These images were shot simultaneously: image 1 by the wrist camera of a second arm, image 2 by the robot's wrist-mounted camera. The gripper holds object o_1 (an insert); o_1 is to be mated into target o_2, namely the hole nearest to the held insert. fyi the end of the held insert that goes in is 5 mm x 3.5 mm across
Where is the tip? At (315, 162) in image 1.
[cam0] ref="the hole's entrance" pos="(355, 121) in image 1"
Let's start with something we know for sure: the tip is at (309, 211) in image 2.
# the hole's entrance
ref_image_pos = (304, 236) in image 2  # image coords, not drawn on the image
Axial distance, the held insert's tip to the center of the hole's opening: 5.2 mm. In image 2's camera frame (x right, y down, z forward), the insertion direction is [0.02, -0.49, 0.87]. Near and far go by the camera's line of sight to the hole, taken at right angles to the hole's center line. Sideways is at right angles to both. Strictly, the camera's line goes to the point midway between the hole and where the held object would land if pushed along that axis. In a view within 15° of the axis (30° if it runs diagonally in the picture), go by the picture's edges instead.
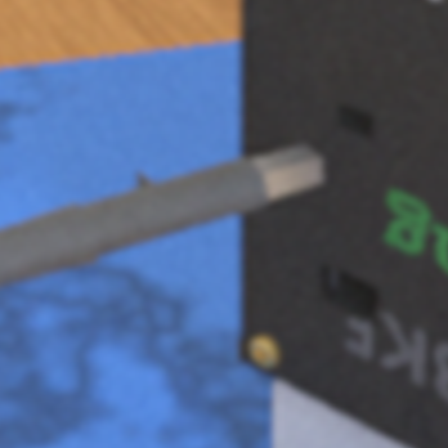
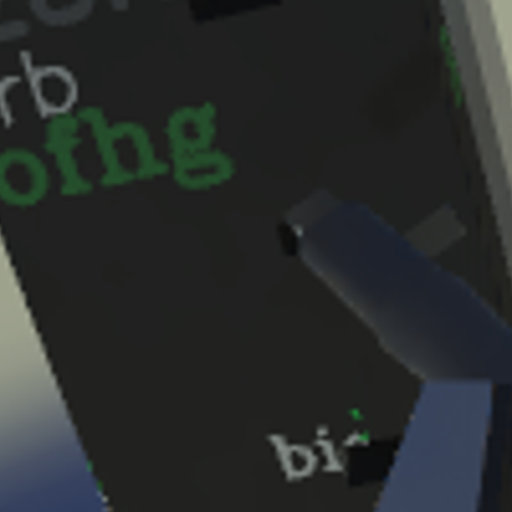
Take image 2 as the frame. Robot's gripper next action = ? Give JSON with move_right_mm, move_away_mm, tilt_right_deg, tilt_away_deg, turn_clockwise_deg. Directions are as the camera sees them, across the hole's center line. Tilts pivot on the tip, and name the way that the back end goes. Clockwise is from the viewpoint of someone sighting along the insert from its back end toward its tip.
{"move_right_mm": 0.2, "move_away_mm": 5.4, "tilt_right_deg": -22, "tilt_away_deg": 14, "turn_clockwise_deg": 16}
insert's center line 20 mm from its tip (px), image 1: (174, 205)
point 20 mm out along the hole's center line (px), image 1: (261, 199)
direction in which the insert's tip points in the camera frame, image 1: [0.90, -0.26, 0.36]
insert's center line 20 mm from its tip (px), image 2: (375, 271)
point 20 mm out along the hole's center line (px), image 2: (280, 320)
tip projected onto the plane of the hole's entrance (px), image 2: (315, 192)
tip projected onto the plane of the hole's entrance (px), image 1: (338, 143)
